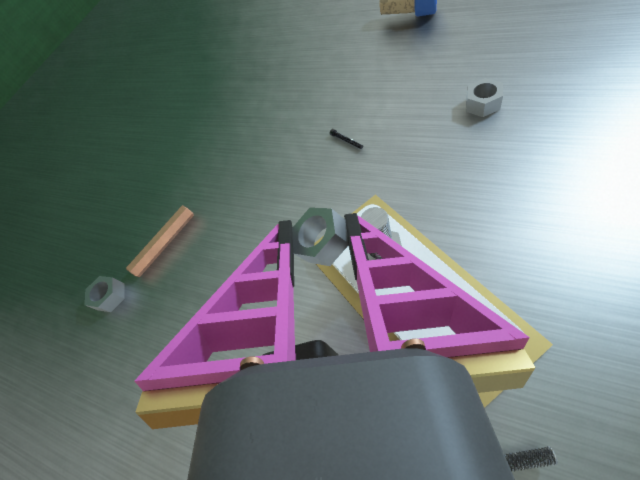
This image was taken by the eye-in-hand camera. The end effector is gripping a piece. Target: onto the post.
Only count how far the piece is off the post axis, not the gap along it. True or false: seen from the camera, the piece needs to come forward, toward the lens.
False
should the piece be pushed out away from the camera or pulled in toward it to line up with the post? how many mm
pushed out away from the camera, 6.6 mm
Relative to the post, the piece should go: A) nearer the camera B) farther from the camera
B
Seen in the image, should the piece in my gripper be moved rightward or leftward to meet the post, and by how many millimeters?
Rightward, 20.7 mm
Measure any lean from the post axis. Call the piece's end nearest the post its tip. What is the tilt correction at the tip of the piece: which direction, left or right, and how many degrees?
Left, 19°
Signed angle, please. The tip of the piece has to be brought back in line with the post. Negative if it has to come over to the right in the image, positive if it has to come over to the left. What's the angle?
19°
